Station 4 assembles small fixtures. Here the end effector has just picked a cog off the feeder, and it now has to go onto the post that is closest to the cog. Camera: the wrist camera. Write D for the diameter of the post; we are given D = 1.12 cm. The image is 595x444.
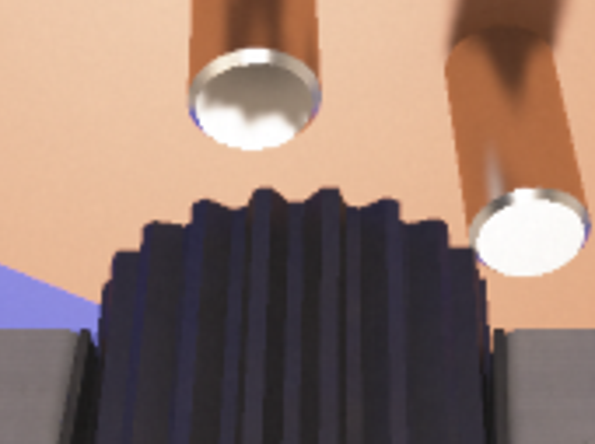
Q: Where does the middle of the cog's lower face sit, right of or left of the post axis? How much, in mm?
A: 2.9 mm right

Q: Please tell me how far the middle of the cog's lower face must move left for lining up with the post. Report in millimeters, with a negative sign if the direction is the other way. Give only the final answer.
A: 2.9
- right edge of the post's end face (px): (312, 103)
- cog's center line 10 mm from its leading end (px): (292, 429)
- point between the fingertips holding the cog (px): (298, 387)
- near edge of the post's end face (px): (253, 63)
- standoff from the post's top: 19.2 mm

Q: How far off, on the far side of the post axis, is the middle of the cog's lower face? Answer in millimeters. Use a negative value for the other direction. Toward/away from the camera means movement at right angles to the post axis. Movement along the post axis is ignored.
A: -0.3
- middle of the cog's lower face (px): (295, 292)

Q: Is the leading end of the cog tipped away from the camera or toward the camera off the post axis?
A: toward

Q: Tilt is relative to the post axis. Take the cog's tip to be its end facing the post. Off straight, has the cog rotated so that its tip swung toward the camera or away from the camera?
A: Toward the camera
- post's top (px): (254, 106)
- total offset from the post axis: 2.9 mm
